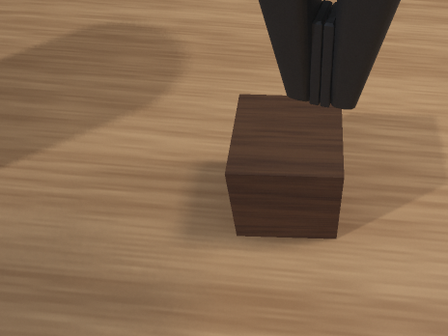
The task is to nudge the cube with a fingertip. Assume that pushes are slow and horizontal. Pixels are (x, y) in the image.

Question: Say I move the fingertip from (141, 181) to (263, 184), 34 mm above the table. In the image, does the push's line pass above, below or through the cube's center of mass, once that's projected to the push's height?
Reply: Below it

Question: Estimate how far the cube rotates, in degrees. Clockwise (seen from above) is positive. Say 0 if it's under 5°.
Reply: -32
